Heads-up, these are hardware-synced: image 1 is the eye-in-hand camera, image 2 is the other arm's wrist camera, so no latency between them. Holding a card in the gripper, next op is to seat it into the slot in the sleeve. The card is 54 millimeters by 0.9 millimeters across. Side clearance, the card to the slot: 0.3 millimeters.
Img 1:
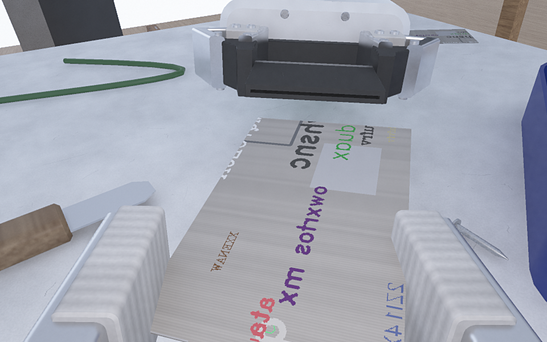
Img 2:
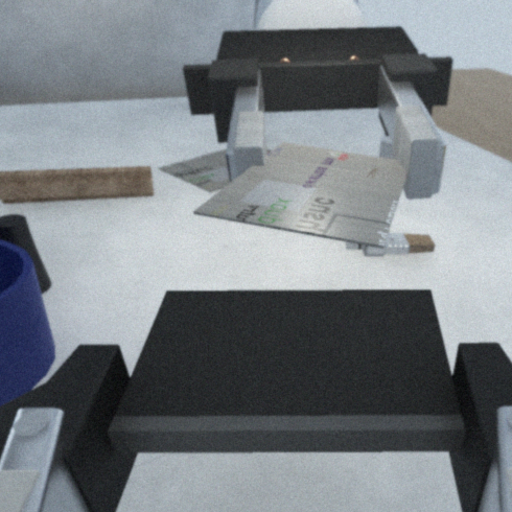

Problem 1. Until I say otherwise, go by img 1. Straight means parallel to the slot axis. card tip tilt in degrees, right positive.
13

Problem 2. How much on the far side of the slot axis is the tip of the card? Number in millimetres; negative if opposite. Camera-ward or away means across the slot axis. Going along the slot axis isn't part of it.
+0.9

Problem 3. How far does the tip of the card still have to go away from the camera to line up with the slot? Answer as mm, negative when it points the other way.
-0.9

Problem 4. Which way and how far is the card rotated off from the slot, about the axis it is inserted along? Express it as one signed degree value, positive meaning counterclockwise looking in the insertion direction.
+5°

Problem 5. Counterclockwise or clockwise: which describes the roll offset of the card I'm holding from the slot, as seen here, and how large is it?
Counterclockwise, 5°.

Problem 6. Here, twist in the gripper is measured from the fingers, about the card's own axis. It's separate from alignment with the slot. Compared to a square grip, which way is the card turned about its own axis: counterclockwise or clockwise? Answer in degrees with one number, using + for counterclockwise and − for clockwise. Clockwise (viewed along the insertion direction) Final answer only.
+7

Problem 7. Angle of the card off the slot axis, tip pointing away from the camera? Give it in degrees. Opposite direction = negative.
-7

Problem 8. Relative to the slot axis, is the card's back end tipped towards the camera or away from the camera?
Away

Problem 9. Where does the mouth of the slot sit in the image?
(314, 94)

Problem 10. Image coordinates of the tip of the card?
(330, 123)

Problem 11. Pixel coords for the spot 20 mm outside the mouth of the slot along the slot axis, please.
(315, 111)

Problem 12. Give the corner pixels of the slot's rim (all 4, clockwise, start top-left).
(252, 89), (377, 95), (377, 99), (252, 92)

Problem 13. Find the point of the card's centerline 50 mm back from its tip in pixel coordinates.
(296, 223)

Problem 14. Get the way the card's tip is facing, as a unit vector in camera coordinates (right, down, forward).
[0.28, -0.60, 0.75]

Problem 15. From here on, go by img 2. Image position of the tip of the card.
(285, 229)

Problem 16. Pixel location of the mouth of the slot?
(299, 299)

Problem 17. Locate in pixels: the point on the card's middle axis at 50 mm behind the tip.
(326, 177)

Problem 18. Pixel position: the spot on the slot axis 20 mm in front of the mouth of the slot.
(303, 250)

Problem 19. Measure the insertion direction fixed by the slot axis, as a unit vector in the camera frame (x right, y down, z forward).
[0.00, 0.59, -0.80]

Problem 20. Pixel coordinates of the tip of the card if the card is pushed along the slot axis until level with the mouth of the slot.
(276, 299)

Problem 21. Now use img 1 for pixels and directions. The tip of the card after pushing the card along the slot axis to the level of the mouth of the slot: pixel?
(326, 94)
